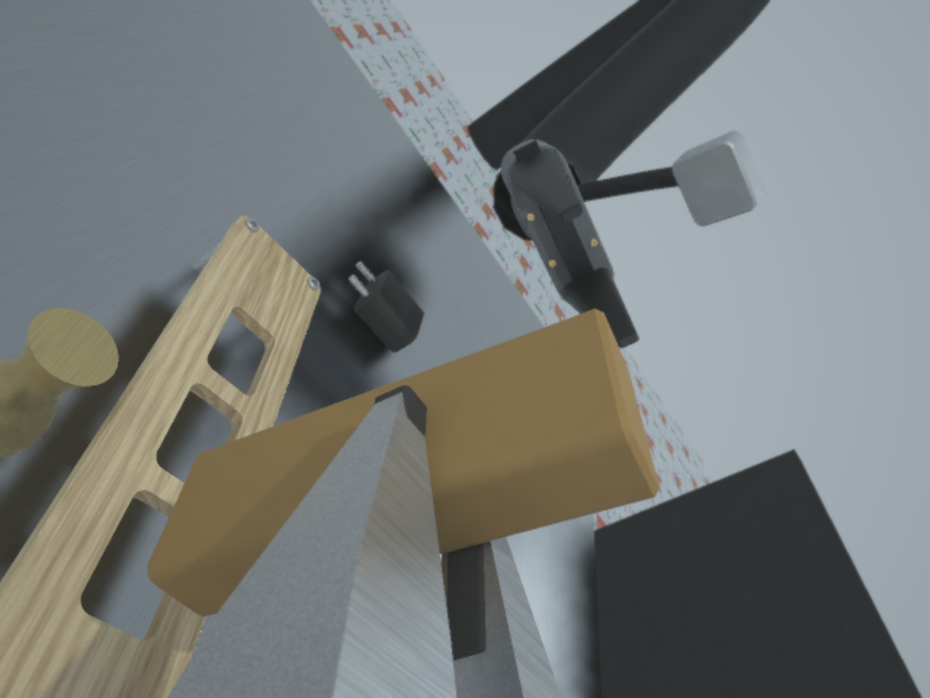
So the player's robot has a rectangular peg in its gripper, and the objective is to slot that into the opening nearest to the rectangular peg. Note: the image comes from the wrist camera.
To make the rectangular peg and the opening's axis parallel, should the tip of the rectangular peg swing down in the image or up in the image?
Down
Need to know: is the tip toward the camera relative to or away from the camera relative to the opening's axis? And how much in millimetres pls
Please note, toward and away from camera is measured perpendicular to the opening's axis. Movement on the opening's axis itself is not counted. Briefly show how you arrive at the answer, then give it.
Tip at (200, 531), opening at (145, 560)
Gap along the axis ≈ 29.7 mm
Pushed straight in, it lands at (124, 573)
Its miss has a component of 23.9 px toward the camera
Scale that way ≈ 3.73 px/mm
Offset = 23.9 / 3.73 = 6.4 mm
Answer: Toward, 6.4 mm
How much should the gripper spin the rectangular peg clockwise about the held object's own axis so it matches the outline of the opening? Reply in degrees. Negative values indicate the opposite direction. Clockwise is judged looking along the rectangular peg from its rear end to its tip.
1
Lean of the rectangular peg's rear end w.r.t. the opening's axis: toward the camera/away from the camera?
Away
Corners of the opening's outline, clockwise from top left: (139, 484), (201, 523), (152, 645), (74, 607)
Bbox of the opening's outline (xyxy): [74, 484, 201, 645]
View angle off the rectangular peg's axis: 47 degrees
